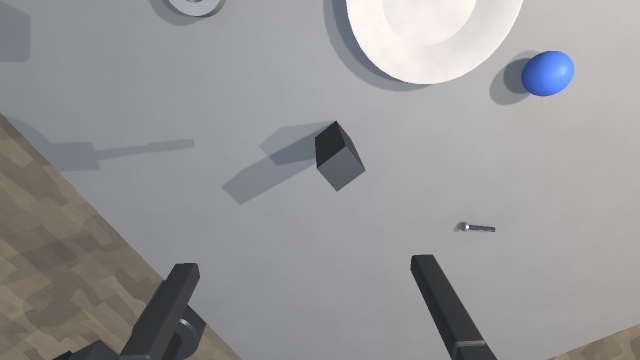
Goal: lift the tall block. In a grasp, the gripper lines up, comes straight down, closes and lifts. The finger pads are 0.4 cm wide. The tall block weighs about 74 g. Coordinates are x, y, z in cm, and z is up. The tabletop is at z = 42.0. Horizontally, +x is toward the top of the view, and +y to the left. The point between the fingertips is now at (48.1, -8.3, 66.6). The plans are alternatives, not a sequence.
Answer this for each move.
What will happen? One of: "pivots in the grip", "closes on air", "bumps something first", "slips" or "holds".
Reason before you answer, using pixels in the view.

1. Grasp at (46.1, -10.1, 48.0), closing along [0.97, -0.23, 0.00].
Open fingertips: (317, 195) and (337, 116)
Their height above the table: 6.0 cm
Way in: clear.
The fingers overlap it by 3.9 cm from their tips.
They meet a corner or a slope.
That's too steep for friction to hold.
Answer: slips

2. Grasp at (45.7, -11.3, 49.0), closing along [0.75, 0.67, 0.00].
Open fingertips: (311, 134) and (367, 194)
Their height above the table: 7.0 cm
Way in: clear.
The fingers overlap it by 2.9 cm from their tips.
Width at the pads: 2.8 cm
Once gripped, the pads press on it head-on.
Weight: about 74 g
Center of mass: (336, 151), 0.3 cm horizontally from the middle of where it's gripped
The pads can hold that.
Answer: holds

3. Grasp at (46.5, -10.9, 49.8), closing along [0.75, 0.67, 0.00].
Open fingertips: (306, 128) and (365, 191)
Their height above the table: 7.8 cm
Way in: clear.
The fingers overlap it by 2.1 cm from their tips.
Width at the pads: 2.7 cm
Once gripped, the pads press on it head-on.
Weight: about 74 g
Center of mass: (336, 151), 0.2 cm horizontally from the middle of where it's gripped
The pads can hold that.
Answer: holds
